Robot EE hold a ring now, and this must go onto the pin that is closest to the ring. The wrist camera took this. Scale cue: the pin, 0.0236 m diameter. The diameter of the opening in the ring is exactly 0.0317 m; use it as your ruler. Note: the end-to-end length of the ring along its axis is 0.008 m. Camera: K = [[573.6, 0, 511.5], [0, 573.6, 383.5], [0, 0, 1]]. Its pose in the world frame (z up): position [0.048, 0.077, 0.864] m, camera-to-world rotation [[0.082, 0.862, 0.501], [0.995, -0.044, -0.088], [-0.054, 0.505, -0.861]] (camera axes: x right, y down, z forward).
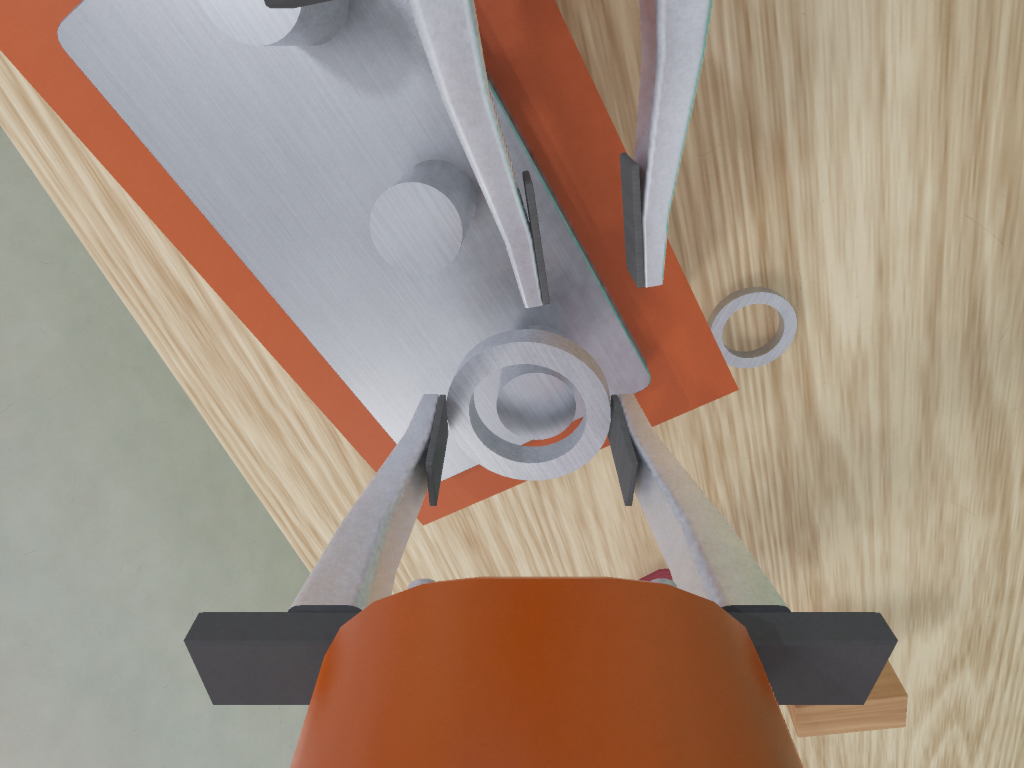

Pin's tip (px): (536, 407)
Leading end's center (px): (529, 400)
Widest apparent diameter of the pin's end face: 79 px
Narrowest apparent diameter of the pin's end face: 66 px
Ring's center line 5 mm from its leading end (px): (528, 410)
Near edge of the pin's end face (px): (537, 372)
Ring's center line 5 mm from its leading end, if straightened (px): (529, 410)
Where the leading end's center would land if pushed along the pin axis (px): (530, 387)

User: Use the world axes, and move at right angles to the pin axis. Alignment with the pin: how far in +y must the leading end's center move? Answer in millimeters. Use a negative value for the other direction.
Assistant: 1.2

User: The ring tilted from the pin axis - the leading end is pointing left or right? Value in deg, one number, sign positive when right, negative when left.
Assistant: 3

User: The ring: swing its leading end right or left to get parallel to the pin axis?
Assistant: Left

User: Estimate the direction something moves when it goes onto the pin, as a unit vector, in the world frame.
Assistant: [0.00, 0.00, -1.00]

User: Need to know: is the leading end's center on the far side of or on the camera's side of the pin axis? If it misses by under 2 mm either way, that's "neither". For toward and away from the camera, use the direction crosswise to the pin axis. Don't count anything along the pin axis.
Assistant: Camera's side

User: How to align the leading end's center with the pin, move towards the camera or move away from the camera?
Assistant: Away

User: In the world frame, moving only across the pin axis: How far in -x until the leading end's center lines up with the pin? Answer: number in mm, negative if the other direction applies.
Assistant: -7.0

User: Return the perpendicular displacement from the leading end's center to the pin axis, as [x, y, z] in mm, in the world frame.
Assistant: [7.0, 1.2, 0.0]
